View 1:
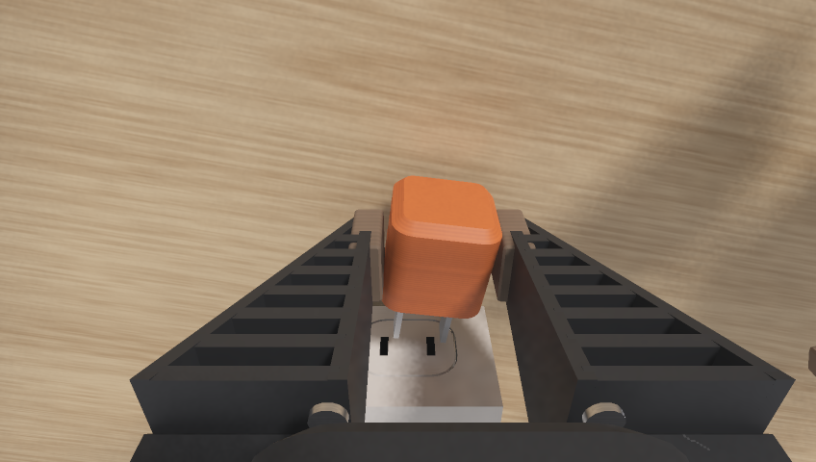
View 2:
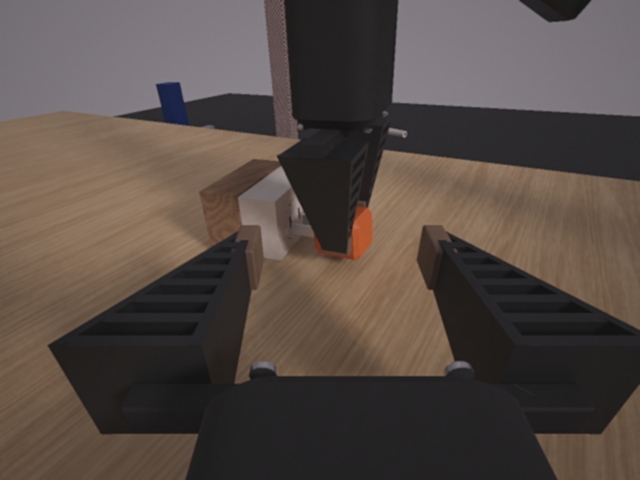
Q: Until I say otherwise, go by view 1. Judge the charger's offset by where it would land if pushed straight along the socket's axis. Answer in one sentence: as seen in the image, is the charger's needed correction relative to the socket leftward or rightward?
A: Its needed correction is leftward.
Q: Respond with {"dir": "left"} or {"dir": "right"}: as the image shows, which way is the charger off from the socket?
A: {"dir": "right"}
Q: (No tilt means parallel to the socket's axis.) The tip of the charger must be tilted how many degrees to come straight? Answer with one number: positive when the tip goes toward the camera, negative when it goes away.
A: +3.0°
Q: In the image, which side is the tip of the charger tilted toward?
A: Left
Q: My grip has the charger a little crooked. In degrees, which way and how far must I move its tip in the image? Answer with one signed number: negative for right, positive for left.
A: -7.7°
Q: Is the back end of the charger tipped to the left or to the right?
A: right
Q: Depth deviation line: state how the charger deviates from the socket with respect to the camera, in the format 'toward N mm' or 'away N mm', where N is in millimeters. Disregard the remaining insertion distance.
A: away 2 mm
